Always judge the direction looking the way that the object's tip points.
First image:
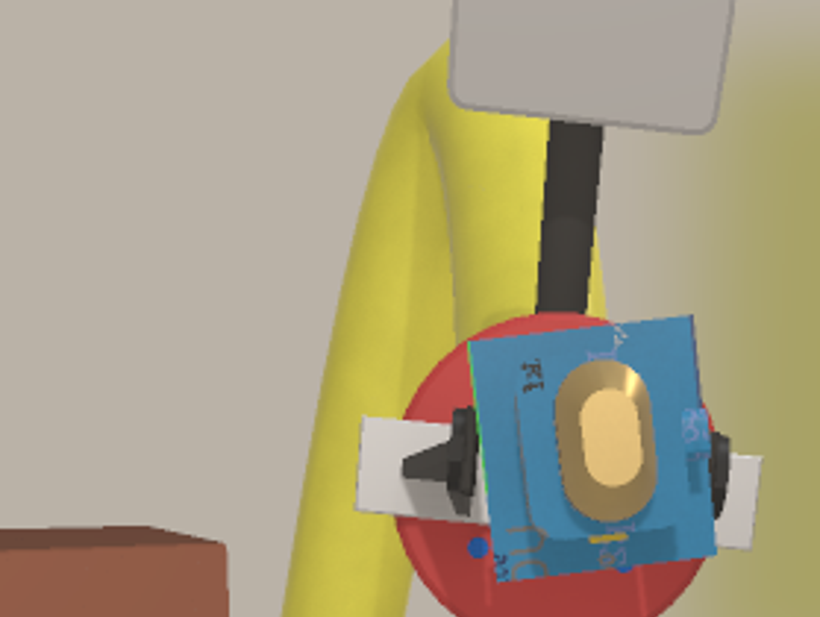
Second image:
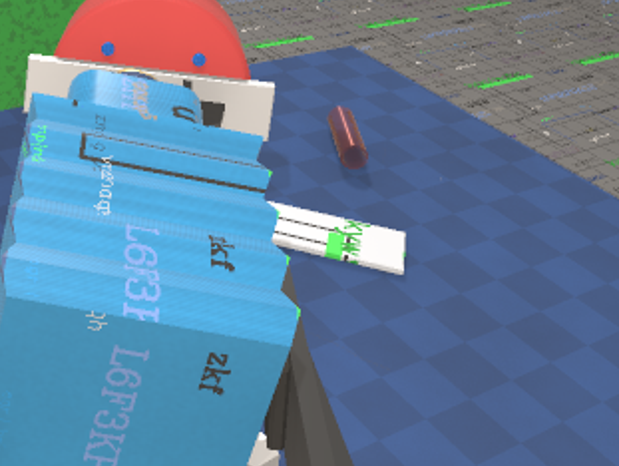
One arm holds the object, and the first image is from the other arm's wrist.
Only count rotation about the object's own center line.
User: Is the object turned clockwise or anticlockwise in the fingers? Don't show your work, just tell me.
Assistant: Clockwise

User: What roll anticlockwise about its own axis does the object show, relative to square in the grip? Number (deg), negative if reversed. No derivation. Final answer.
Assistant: -12
